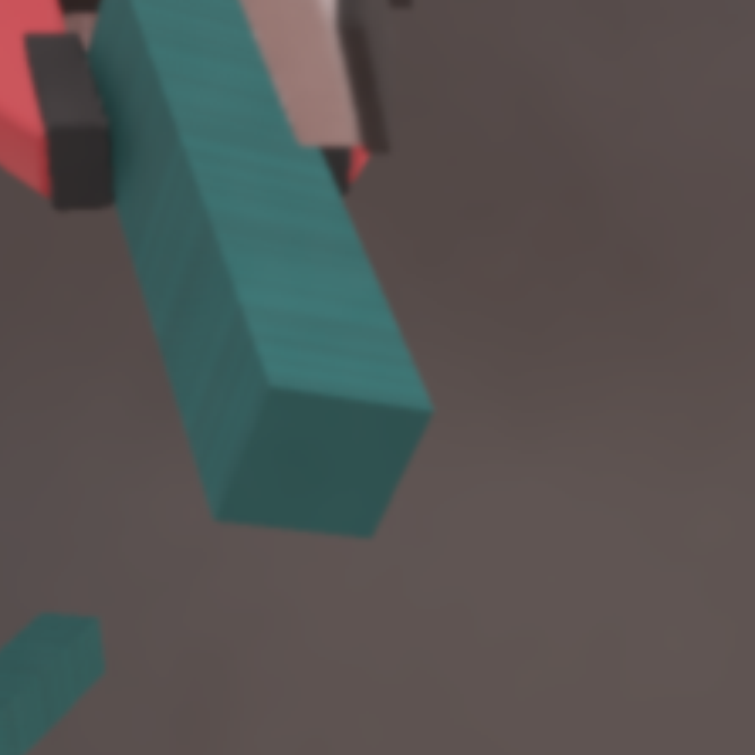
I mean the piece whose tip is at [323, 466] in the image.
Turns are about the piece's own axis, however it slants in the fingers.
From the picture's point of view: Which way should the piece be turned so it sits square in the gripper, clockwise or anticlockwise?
Anticlockwise
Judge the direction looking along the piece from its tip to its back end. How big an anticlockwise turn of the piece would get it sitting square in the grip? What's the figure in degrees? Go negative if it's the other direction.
+18
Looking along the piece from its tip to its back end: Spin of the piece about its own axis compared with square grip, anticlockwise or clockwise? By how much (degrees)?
Clockwise, 18°
